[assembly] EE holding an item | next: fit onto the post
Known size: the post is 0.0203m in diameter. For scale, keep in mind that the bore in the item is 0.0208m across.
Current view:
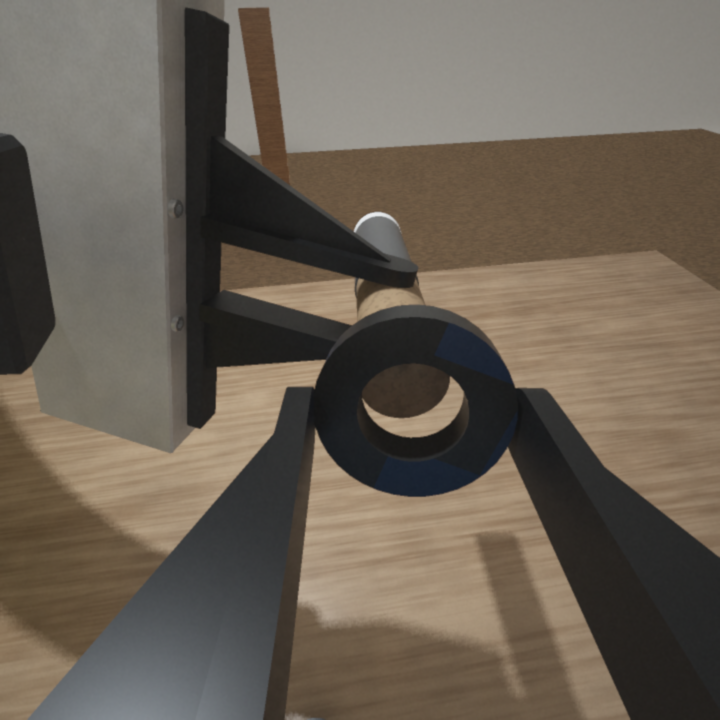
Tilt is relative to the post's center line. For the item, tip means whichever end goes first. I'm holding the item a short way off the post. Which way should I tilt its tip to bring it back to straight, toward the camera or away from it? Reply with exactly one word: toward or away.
toward
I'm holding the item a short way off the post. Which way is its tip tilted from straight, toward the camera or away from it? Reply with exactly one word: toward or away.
away
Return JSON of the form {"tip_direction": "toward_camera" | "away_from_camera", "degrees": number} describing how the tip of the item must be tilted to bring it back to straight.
{"tip_direction": "toward_camera", "degrees": 11}
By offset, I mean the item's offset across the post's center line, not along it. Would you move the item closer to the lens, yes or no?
No
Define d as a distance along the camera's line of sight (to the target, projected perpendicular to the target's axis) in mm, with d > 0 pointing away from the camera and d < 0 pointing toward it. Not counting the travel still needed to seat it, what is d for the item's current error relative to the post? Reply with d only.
-1.3
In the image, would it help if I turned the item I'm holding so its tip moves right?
No
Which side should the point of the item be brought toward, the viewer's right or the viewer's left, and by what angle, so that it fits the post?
The viewer's left, 5°
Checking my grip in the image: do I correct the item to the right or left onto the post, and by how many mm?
Left, 1.2 mm
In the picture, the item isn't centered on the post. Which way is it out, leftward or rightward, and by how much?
Rightward, 1.2 mm
